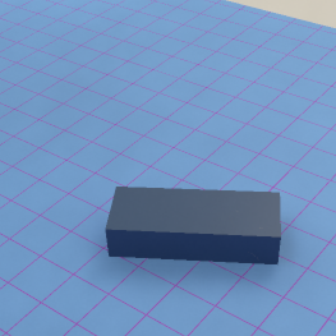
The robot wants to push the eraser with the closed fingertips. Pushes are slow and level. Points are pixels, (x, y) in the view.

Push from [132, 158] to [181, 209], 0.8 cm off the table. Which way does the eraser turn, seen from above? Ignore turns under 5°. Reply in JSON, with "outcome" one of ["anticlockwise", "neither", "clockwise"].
{"outcome": "anticlockwise"}
